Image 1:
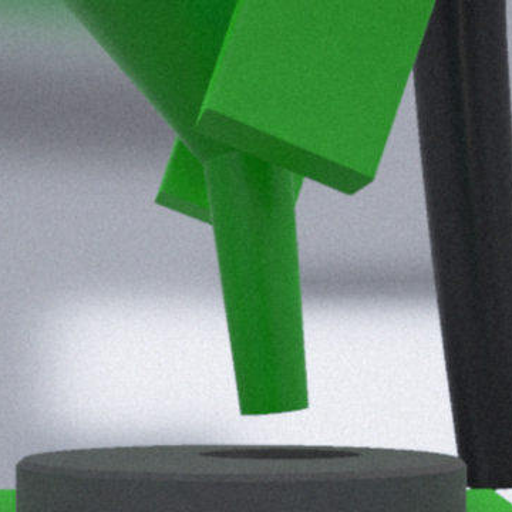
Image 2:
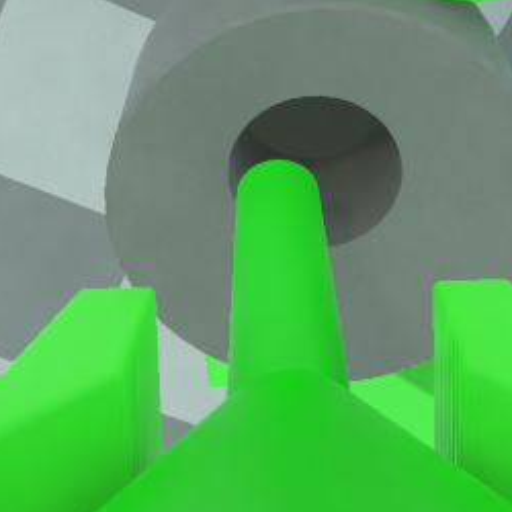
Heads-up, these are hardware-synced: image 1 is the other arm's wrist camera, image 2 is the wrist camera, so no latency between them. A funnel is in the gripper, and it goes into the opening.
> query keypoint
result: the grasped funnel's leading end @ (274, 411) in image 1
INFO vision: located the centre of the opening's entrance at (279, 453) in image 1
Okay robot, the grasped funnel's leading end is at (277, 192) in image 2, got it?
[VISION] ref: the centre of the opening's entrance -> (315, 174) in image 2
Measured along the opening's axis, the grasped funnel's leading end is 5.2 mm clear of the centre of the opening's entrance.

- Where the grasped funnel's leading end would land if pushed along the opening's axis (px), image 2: (278, 170)
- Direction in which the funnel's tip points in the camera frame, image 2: [-0.04, -0.56, 0.83]
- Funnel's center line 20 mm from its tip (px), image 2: (284, 319)
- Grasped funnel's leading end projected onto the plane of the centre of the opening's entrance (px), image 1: (274, 451)
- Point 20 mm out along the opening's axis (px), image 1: (279, 291)

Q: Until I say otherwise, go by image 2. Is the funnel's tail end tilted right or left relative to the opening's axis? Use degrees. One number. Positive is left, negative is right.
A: -2.2

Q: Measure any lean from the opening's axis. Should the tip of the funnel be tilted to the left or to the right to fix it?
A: The tip should be tilted to the right.
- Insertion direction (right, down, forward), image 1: [0.00, 1.00, -0.02]

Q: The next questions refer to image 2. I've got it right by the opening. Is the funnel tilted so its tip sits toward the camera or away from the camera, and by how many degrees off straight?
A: Tip toward the camera, 7.0°

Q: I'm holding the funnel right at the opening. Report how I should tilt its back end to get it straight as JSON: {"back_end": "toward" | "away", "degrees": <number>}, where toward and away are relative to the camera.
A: {"back_end": "toward", "degrees": 7.0}
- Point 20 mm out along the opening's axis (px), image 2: (319, 273)

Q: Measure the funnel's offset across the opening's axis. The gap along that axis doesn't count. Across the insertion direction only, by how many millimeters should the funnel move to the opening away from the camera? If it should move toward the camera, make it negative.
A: +0.6 mm

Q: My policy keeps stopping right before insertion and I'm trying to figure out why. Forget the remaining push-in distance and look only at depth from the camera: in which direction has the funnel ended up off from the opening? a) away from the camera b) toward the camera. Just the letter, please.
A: b

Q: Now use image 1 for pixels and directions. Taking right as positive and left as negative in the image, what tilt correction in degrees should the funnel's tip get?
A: -6.2°

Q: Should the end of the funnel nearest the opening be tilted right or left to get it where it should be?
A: left
